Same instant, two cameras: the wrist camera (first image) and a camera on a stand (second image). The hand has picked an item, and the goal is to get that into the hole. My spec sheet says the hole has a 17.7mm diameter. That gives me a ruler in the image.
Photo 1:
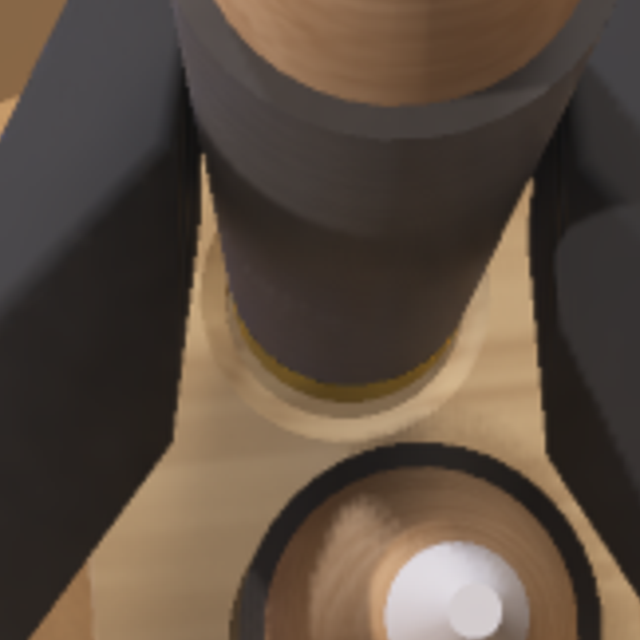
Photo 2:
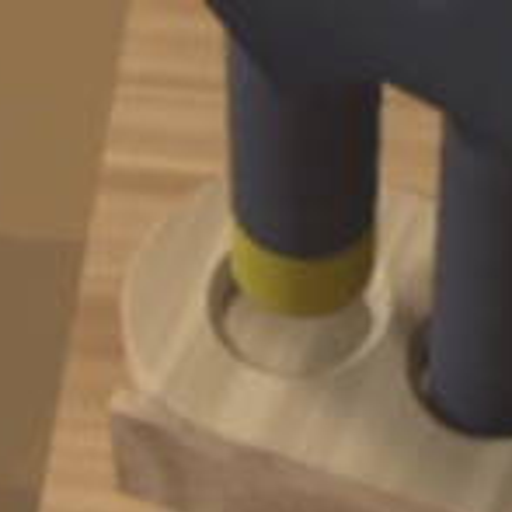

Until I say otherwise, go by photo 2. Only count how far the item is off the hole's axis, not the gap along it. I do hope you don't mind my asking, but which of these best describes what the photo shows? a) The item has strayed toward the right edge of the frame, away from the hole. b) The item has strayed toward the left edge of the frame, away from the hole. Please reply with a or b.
a
